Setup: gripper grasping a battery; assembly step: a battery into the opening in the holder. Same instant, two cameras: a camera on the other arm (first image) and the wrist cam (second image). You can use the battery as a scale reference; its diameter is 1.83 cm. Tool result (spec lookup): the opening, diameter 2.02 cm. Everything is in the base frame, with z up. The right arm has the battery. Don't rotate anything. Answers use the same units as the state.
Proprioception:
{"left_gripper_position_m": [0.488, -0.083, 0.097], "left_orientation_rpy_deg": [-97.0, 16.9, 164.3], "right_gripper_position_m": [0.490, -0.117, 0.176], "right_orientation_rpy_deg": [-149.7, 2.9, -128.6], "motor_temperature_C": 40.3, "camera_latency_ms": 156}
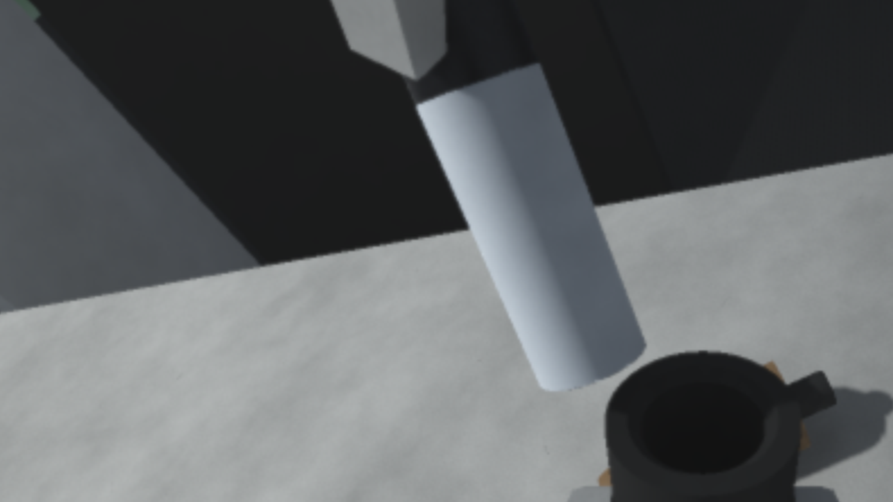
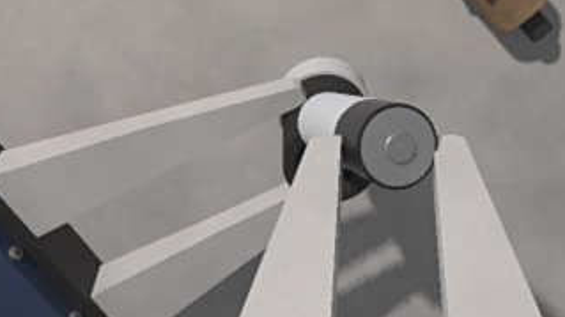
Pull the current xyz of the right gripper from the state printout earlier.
[0.490, -0.117, 0.176]
